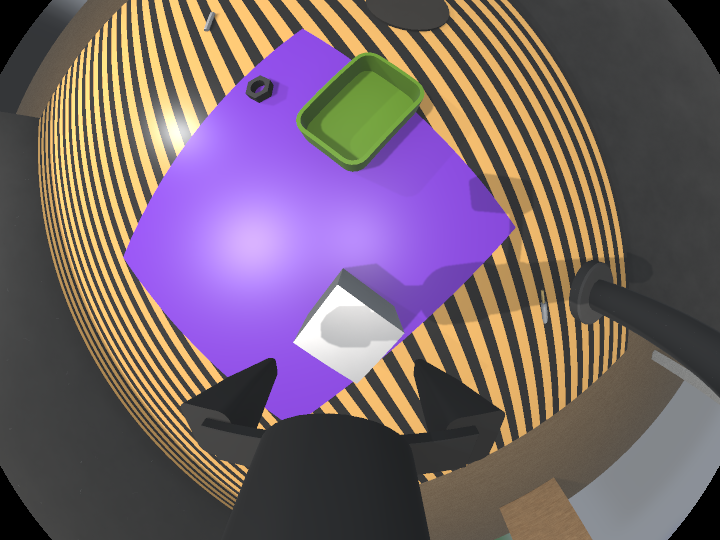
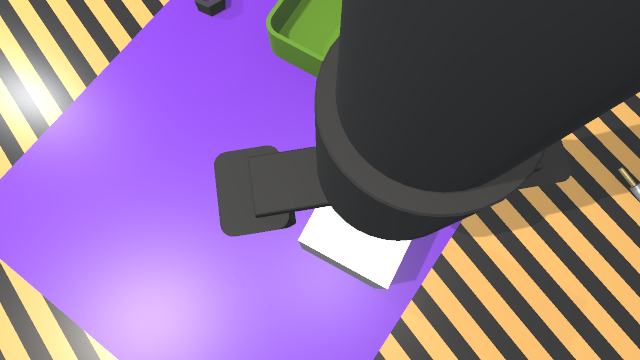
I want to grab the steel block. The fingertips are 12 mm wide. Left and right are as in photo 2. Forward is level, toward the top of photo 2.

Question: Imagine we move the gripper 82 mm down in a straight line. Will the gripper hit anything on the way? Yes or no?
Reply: Yes
